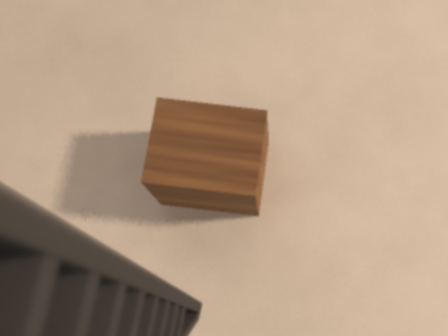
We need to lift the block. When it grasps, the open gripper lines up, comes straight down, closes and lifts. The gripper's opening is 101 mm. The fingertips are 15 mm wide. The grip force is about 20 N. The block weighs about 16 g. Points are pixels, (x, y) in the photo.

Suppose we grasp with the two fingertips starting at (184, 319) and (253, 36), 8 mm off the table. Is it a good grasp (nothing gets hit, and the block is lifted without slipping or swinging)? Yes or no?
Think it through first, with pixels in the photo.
Way in: clear.
The fingers overlap it by 20 mm from their tips.
Width at the pads: 28 mm
Once gripped, the pads press on it head-on.
Weight: about 16 g
Center of mass: (210, 160), 3 mm horizontally from the middle of where it's gripped
The pads can hold that.
Answer: Yes
